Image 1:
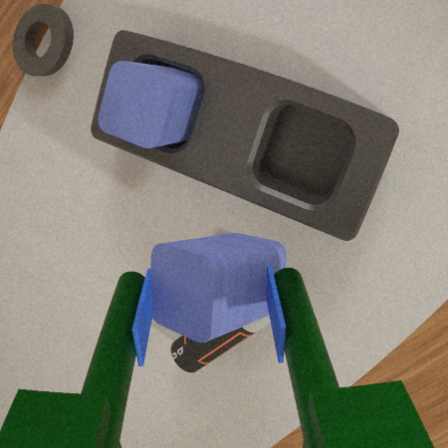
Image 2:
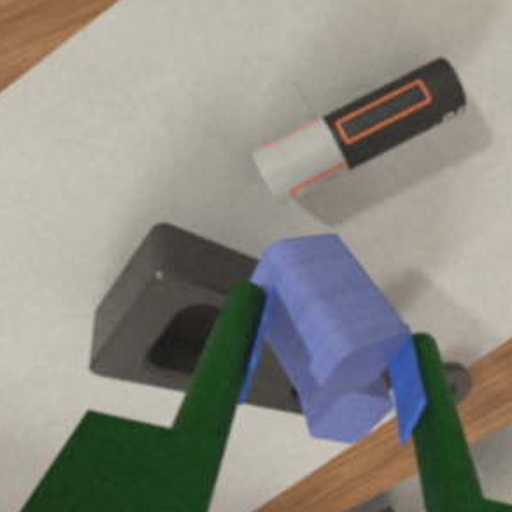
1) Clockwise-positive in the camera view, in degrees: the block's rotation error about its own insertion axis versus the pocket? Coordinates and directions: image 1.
-17.6°
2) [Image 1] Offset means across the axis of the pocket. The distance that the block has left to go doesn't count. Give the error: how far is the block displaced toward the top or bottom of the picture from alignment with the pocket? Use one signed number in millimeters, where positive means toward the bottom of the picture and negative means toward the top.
+41.1 mm
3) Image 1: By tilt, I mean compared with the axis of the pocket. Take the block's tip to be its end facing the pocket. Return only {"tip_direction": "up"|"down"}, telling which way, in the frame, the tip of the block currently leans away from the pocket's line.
{"tip_direction": "down"}
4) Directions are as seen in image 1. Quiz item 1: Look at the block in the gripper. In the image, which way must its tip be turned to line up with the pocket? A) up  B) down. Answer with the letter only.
A
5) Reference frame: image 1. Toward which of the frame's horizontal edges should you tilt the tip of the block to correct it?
Toward the top edge
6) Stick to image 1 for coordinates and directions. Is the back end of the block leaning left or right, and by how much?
Left, 20.3°
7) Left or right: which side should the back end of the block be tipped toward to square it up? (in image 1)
Right
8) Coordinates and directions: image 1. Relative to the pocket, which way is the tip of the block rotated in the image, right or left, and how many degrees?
Right, 20.3 degrees
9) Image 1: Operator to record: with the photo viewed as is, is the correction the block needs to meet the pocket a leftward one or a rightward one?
Rightward
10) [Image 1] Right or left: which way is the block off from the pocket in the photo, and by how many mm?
Left, 14.4 mm
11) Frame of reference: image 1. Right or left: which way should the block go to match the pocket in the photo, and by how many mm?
Right, 14.4 mm
